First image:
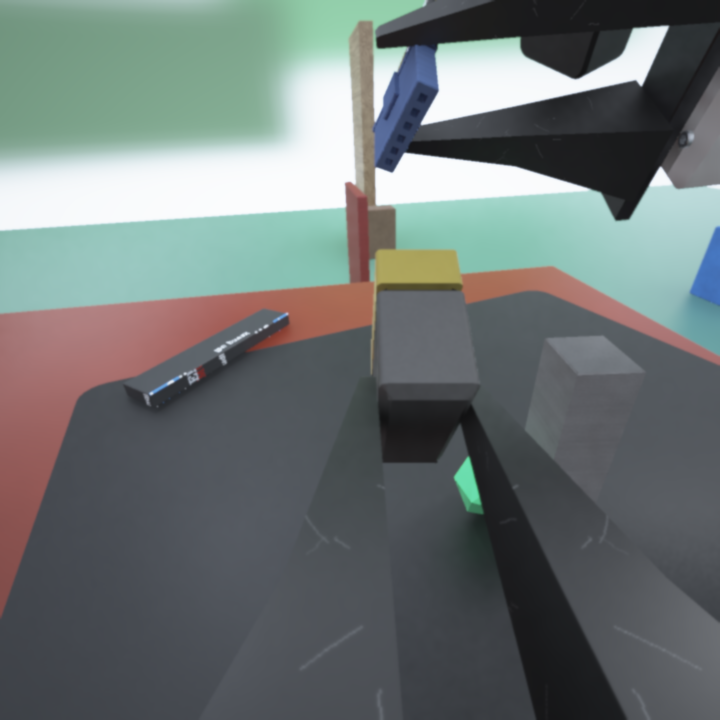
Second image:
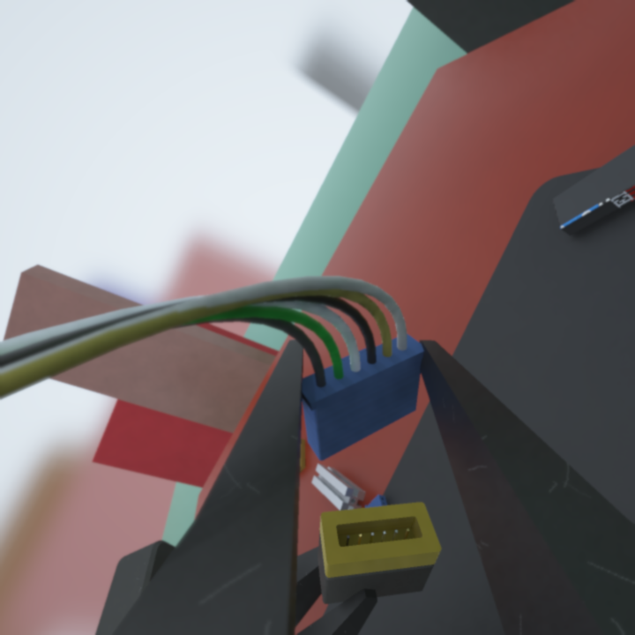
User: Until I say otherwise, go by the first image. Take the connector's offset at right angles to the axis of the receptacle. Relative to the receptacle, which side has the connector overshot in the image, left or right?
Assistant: Right
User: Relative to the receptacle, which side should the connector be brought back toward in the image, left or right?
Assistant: Left
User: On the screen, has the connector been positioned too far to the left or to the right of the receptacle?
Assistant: It has been positioned too far to the right.
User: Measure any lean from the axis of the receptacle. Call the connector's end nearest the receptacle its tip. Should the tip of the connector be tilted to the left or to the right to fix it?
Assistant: The tip should be tilted to the right.
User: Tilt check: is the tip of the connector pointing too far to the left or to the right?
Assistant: left
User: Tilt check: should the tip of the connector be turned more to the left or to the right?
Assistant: right
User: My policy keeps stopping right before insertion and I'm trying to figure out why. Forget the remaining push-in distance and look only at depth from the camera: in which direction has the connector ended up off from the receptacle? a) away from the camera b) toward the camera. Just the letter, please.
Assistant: b
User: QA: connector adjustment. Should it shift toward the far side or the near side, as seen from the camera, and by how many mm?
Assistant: Far side, 11 mm
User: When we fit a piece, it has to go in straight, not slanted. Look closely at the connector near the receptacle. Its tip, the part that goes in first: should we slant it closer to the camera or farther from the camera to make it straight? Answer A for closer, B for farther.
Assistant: A
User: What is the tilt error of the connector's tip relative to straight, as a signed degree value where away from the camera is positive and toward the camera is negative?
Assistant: +6°
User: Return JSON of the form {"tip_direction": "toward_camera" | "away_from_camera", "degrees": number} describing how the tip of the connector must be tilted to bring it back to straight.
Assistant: {"tip_direction": "toward_camera", "degrees": 6}
